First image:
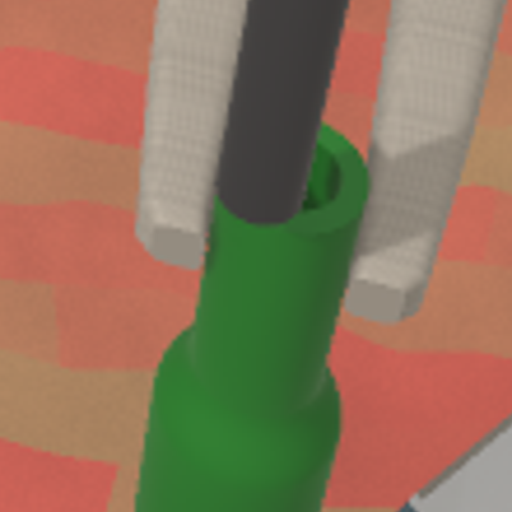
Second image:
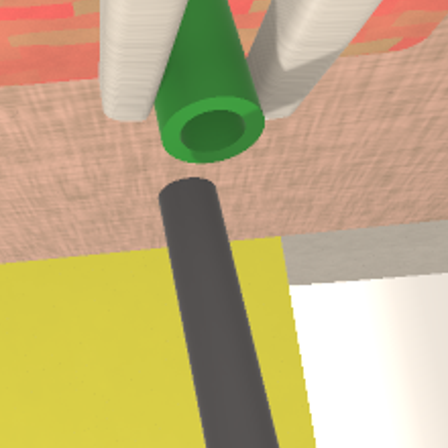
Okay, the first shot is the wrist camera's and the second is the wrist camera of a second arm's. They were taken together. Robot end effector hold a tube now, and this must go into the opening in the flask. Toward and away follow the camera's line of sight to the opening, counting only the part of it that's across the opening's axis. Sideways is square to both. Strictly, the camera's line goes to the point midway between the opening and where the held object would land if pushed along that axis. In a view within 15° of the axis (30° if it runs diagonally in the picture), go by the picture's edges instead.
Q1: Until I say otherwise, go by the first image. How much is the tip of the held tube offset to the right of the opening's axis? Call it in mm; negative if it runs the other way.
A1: -2.8

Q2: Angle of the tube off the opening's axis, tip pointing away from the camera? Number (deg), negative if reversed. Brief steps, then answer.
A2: If it were straight, the tube would be seen about 38° from end-on
It's seen about 36° from end-on
Its back end leans 38 - 36 = 2° nearer to the camera, so its tip points further from the camera
Final answer: 2

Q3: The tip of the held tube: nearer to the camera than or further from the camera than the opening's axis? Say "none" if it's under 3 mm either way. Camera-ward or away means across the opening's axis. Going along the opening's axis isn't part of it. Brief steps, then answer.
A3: The first image: tip at x=259, y=187, opening at x=295, y=172
The second image: tip at x=187, y=194, opening at x=212, y=131
Let g be the gap along the axis, d the offset away from the first image's camera, and s the offset to the right in the first image
s ≈ -2.8 mm
In the first image it looks -2.2 mm out along the axis: 0.62 g + 0.78 d + 0.01 s = -2.2
In the second image it looks 7.6 mm out along the axis: 0.77 g - 0.59 d + 0.25 s = 7.6
Solving: g = 5.4 mm, d = -7.1 mm
Final answer: nearer
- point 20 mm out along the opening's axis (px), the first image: x=324, y=31
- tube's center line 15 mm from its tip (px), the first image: x=280, y=84
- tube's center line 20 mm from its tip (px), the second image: x=215, y=323
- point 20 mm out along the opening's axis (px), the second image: x=244, y=253
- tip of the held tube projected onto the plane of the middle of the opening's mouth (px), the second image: x=180, y=164
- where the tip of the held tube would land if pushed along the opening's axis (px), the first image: x=252, y=224
